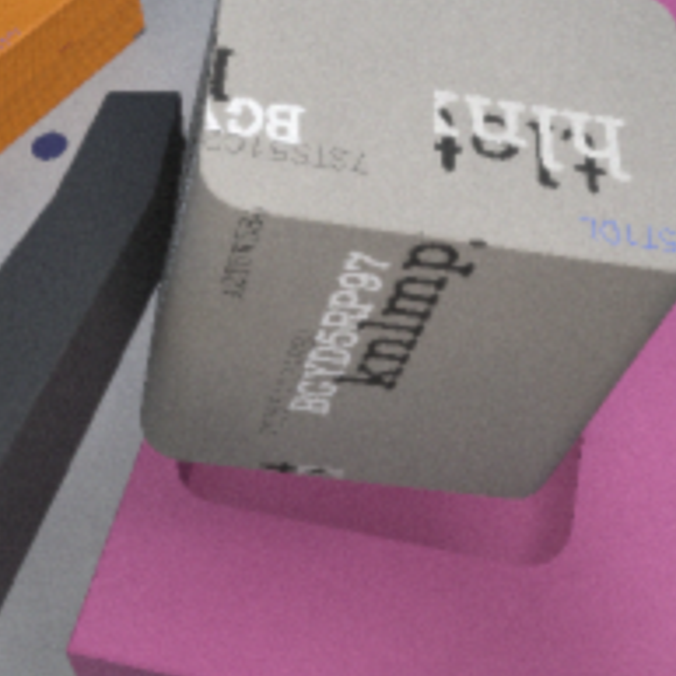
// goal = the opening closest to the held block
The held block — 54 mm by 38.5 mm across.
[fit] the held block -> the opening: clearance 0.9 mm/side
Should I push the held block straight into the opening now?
Not yet. Swing the held block's upper end 14 deg left and 4 deg to the far side, pivoting on its lower end. Twist it 12 deg clockwise, as seen from its upper end. Shift the held block 5.1 mm right and 1.9 mm to the far side. Then guide it straight in.

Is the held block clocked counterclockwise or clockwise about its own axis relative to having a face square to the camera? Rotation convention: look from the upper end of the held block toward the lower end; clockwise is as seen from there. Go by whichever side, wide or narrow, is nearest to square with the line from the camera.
counterclockwise

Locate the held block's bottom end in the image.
(352, 341)

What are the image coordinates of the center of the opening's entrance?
(391, 399)

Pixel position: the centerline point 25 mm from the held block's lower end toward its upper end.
(394, 243)

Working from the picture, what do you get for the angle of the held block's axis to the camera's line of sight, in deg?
31

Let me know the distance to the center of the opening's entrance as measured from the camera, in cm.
21.7 cm

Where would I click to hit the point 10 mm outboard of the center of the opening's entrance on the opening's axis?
(390, 362)

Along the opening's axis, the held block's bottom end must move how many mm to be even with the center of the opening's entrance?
18.9 mm

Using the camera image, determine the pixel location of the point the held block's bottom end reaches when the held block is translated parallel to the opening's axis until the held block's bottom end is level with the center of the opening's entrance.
(357, 413)
